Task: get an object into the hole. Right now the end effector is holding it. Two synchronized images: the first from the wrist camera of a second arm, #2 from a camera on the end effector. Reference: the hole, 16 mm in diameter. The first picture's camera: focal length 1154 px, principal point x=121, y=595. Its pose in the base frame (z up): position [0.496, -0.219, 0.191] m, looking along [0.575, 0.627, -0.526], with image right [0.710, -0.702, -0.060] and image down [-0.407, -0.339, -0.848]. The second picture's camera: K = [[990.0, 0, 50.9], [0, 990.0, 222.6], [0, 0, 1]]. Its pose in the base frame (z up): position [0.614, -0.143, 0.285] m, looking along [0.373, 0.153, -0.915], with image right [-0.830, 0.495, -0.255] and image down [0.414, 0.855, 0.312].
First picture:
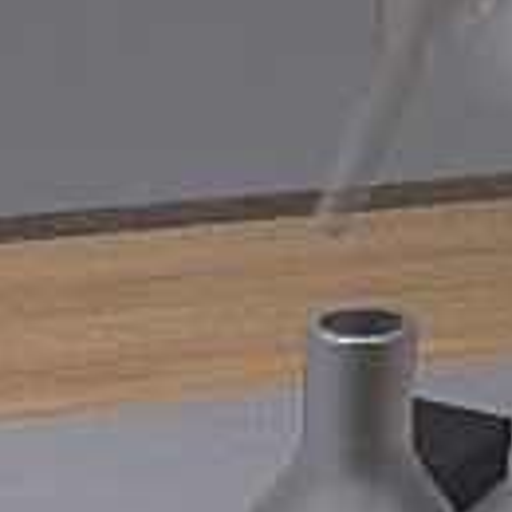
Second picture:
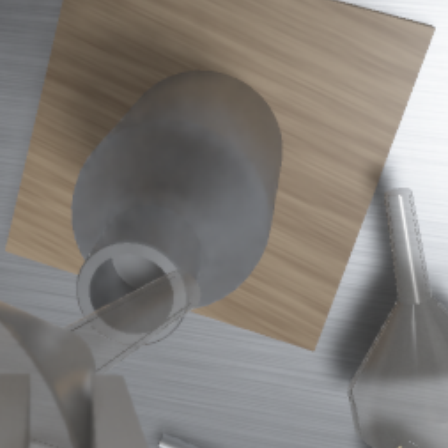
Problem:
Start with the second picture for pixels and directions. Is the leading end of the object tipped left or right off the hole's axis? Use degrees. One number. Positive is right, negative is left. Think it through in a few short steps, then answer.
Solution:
Leading end at x=181, y=290
30 mm back along its center line: x=70, y=359
If it were straight, that would be at x=151, y=374
The difference has a component of 80.7 px left
At about 7.4 px/mm, that's 80.7 / 7.4 = 10.9 mm
Its rear end leans asin(10.9 / 30) = 21° that way, so its leading end points right
Answer: 21
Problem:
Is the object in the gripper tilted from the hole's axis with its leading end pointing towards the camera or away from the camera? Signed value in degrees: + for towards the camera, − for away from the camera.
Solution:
9
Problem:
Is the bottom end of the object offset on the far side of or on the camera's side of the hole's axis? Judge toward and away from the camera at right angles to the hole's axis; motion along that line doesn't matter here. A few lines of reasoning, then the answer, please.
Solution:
The second picture: leading end at x=181, y=290, hole at x=131, y=294
The first picture: leading end at x=328, y=232, hole at x=361, y=321
Let g be the gap along the axis, d the offset away from the second picture's camera, and s the offset to the right in the second picture
s ≈ 7.7 mm
In the second picture it looks -4.2 mm out along the axis: 0.42 g + 0.91 d - 0.05 s = -4.2
In the first picture it looks 14.8 mm out along the axis: 0.95 g + 0.32 d - 0.03 s = 14.8
Solving: g = 20.4 mm, d = -13.6 mm
Answer: Camera's side
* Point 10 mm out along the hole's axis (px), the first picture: x=364, y=269
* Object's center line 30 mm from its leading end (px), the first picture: x=401, y=49
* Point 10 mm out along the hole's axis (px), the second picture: x=120, y=316
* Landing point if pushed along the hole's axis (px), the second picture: x=197, y=247
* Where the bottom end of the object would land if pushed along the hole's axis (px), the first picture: x=324, y=347
